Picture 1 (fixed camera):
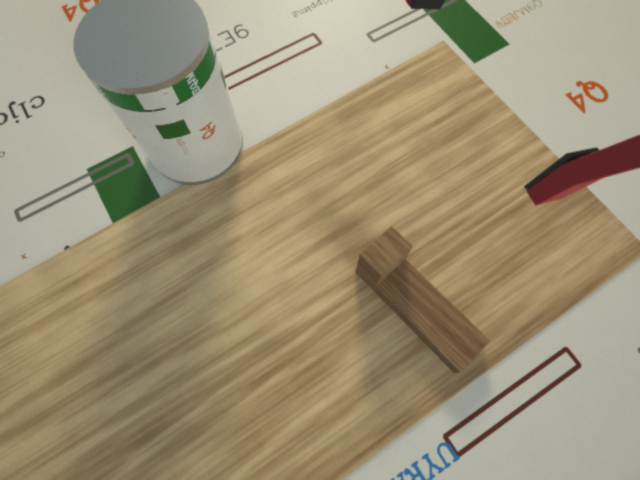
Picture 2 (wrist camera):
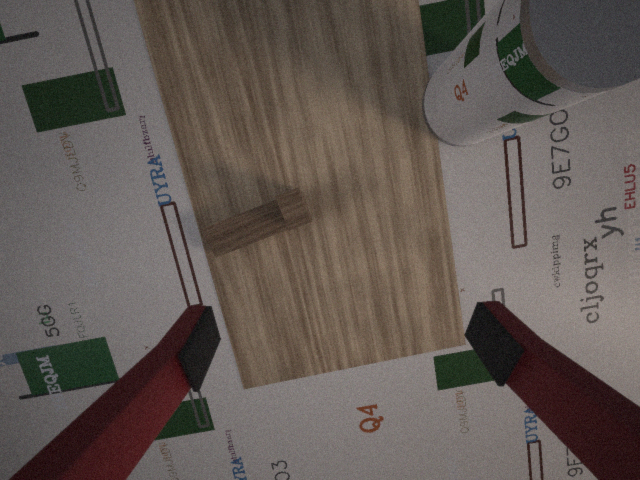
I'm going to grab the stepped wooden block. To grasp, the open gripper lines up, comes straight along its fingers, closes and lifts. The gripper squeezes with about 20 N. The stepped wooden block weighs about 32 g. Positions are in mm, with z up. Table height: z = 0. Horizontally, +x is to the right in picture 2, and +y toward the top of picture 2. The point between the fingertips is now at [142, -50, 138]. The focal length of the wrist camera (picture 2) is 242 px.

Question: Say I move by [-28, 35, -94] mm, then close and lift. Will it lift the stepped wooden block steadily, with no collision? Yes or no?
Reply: No

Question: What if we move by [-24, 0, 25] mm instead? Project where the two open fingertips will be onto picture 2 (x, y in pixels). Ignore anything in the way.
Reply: [100, 363] and [441, 357]

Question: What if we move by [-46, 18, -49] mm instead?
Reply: [171, 252] and [342, 250]

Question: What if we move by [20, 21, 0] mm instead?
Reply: [265, 270] and [525, 267]

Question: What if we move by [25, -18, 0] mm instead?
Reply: [280, 363] and [526, 359]

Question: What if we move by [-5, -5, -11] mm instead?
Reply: [216, 320] and [441, 317]

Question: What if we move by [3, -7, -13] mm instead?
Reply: [235, 324] and [455, 320]

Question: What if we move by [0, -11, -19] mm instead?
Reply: [234, 325] and [442, 322]

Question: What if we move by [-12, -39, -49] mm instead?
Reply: [233, 344] and [394, 342]
